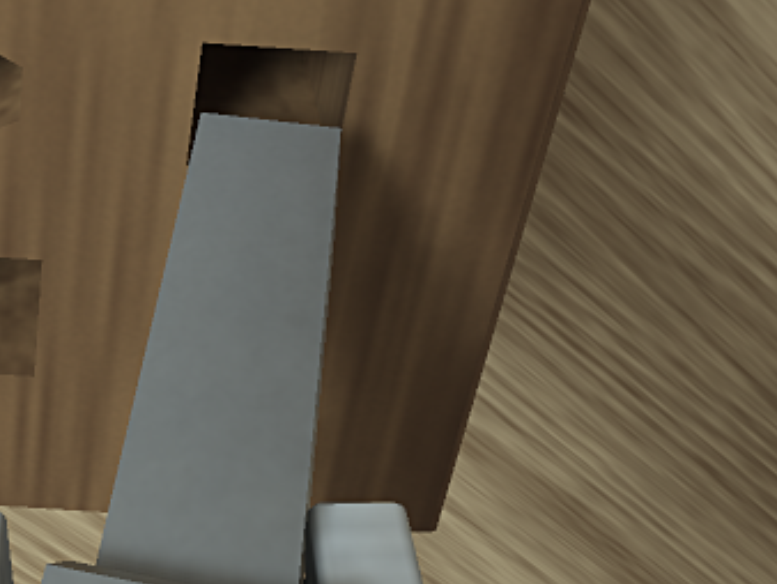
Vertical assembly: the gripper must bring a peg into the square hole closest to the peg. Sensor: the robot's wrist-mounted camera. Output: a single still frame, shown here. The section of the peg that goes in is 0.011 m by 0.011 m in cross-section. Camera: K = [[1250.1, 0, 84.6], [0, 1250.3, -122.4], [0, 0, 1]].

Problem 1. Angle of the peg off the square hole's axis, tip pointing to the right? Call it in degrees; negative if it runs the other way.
+13
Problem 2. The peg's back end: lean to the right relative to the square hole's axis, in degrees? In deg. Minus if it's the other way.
-13
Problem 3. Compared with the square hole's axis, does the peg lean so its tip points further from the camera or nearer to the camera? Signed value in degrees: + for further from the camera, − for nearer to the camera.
-2
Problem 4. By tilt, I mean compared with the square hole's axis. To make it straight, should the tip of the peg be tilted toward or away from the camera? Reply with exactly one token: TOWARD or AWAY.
AWAY
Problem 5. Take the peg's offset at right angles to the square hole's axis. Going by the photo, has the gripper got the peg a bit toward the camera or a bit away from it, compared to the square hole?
A bit away from the camera, 3.4 mm.
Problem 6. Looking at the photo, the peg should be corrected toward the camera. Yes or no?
Yes
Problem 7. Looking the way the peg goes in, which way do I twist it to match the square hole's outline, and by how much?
Clockwise, 7°
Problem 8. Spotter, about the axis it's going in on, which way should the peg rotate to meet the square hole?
Clockwise
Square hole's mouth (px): (269, 110)
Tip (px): (269, 169)
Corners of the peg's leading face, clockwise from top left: (201, 110), (341, 126), (335, 227), (203, 209)
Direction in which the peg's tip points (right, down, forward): [0.23, -0.51, 0.83]
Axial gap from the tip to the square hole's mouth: 3.3 mm
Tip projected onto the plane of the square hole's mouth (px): (265, 144)
